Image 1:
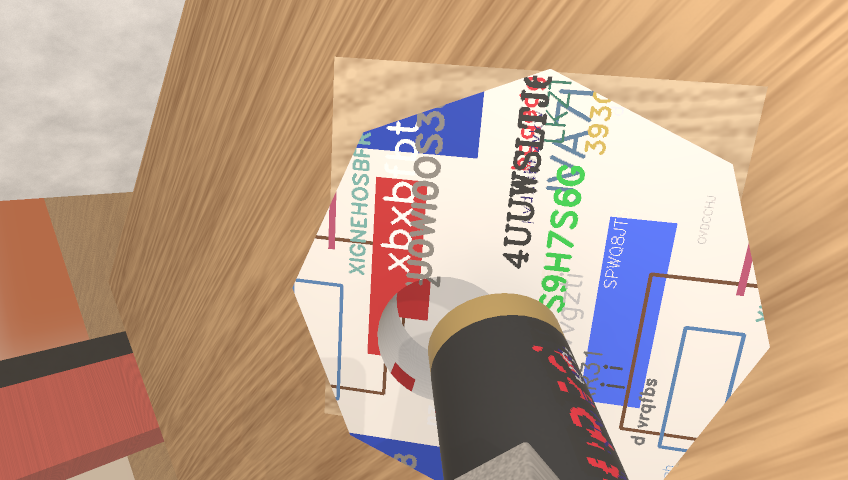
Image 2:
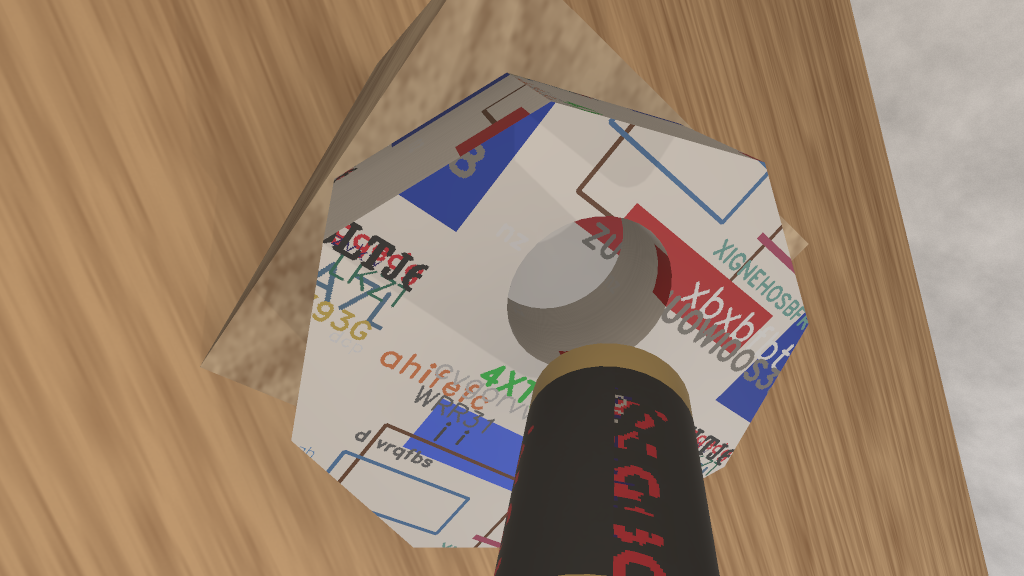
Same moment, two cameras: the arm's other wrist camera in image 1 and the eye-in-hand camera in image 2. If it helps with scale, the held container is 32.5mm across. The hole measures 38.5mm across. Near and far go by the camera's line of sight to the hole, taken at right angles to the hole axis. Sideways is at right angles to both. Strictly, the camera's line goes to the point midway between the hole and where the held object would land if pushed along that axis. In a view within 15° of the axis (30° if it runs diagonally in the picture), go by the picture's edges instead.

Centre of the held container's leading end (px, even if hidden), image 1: [492, 340]
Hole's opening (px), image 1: [444, 341]
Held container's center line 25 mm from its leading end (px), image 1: [516, 424]
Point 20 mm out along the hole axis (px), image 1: [435, 376]
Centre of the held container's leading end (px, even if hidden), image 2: [609, 401]
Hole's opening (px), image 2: [591, 297]
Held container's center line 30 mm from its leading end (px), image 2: [606, 520]
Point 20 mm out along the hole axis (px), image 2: [627, 347]
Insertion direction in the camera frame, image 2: [-0.22, -0.47, 0.86]
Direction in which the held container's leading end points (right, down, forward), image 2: [0.17, -0.48, 0.86]
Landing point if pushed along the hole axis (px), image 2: [584, 357]
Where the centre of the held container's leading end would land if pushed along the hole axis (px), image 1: [494, 314]
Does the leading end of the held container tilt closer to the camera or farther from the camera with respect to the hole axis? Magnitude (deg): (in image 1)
Closer, 17 degrees
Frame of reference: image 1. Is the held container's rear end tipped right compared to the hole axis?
Yes
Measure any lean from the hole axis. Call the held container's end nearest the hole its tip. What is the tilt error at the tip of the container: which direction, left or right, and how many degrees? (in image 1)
Left, 15°
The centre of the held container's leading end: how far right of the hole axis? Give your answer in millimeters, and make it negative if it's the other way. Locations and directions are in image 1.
+12.6
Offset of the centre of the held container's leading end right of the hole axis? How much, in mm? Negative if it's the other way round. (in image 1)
+12.6
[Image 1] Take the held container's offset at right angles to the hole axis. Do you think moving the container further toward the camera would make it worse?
Yes
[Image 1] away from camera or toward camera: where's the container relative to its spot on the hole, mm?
toward camera, 10.4 mm
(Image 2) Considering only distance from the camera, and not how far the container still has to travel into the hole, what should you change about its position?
Move it closer to the camera
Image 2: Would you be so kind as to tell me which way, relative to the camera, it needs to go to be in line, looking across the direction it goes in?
Toward the camera
